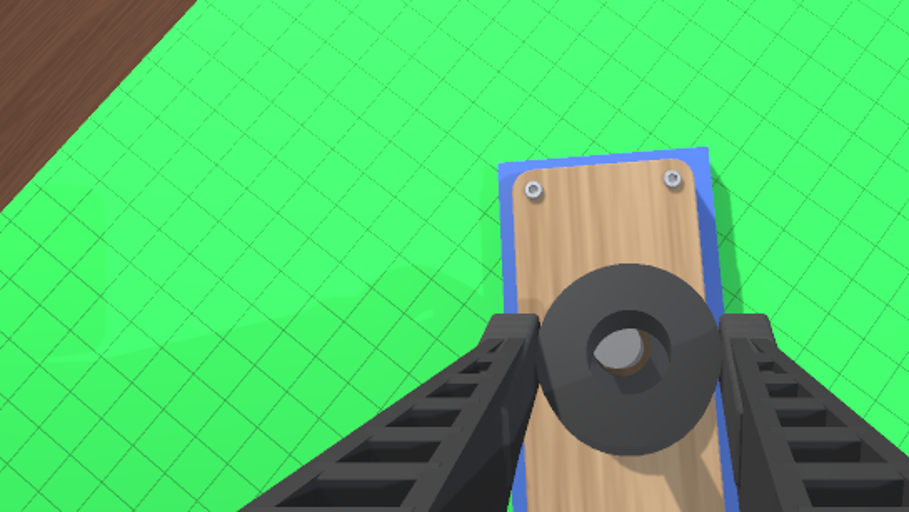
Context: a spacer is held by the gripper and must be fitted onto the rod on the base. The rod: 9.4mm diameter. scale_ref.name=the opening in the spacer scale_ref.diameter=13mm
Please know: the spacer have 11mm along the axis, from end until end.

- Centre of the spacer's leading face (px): [630, 367]
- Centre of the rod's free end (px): [616, 343]
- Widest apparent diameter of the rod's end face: 50 px
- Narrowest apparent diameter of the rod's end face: 48 px
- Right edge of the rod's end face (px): [640, 343]
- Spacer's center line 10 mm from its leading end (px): [629, 353]
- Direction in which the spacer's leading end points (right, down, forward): [-0.01, 0.40, 0.92]
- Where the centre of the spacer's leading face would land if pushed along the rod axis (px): [633, 367]

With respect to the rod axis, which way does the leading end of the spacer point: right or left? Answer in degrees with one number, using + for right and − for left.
-1

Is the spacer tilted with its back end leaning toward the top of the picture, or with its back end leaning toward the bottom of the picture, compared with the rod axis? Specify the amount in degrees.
Up, 12 degrees

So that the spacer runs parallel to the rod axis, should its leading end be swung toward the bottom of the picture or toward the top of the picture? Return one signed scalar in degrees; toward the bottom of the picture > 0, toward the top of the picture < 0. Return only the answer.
-12

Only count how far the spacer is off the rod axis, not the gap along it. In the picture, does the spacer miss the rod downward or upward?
It misses downward in the picture.

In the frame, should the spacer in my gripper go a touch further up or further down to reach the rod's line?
up
